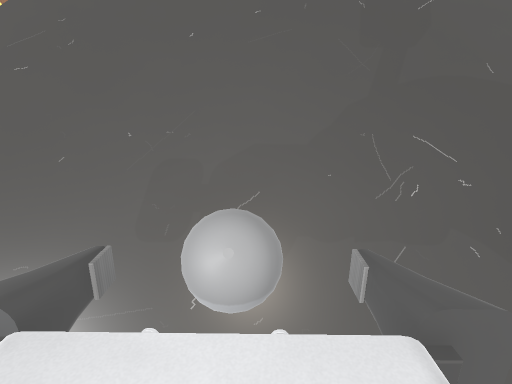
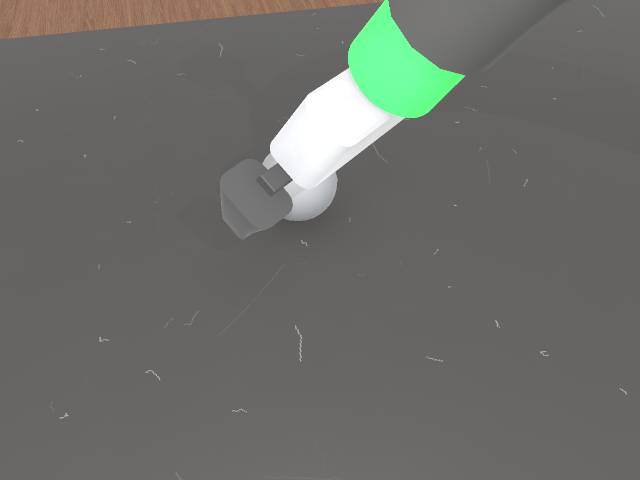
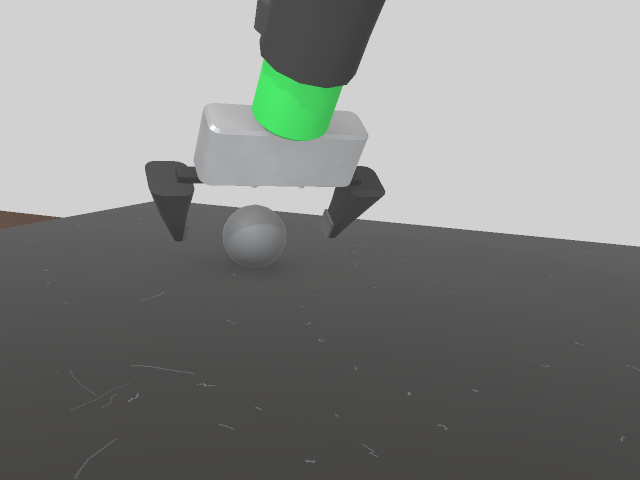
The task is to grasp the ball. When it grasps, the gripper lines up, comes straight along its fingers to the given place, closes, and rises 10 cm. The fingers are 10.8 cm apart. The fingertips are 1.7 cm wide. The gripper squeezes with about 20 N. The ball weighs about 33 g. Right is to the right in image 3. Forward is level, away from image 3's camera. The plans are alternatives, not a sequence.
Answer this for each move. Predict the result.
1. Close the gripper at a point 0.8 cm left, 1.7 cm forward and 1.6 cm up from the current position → It slips out of the fingers as they lift.
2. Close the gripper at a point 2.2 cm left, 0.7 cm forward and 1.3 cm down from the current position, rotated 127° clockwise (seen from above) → A finger catches its edge, and pushes it aside.
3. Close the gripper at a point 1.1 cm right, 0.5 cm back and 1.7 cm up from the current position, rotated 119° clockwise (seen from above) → It slips out of the fingers as they lift.
